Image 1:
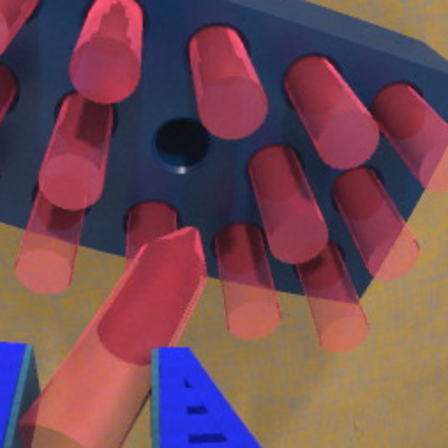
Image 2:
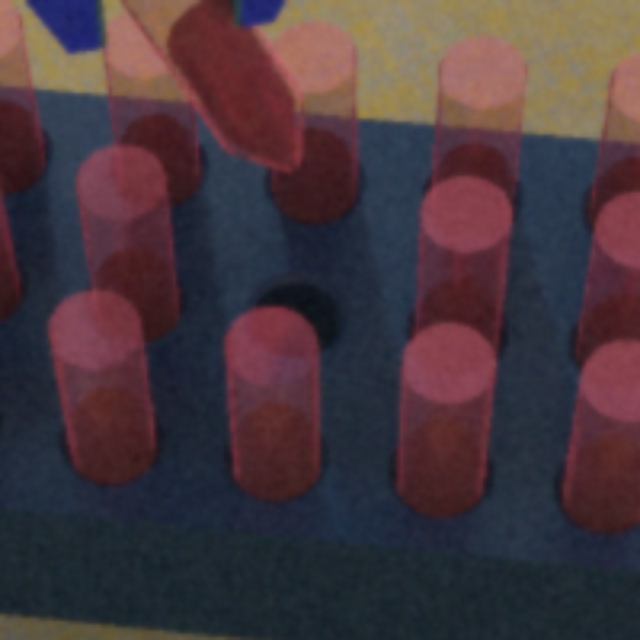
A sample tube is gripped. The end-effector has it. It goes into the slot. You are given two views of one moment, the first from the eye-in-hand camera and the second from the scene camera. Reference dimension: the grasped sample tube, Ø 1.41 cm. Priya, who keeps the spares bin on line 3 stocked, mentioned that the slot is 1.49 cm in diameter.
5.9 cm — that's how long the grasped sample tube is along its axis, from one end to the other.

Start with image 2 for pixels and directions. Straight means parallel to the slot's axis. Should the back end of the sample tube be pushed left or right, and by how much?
Right, 20°
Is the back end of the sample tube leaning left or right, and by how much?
Left, 20°
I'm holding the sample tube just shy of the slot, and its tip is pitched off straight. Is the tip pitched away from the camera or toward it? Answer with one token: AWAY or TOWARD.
AWAY
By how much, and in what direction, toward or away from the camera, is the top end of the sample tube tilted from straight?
3° toward the camera
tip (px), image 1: [191, 233]
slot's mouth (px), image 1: [183, 145]
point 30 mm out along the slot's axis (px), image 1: [189, 208]
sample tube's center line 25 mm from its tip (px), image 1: [148, 309]
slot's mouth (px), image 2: [296, 316]
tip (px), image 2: [290, 162]
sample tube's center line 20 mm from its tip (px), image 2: [241, 88]
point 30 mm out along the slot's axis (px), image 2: [293, 208]
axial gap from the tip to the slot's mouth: 40.7 mm
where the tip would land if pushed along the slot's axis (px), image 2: [294, 312]
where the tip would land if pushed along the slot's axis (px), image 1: [182, 143]
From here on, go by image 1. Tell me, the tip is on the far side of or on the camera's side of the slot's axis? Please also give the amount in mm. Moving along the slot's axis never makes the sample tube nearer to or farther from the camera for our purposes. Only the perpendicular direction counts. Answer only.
0.8 mm to the camera's side
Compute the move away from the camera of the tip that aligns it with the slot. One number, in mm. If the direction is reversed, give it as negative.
+0.8
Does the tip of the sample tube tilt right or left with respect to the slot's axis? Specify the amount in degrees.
20 degrees right
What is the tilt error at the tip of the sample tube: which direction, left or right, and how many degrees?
Right, 20°
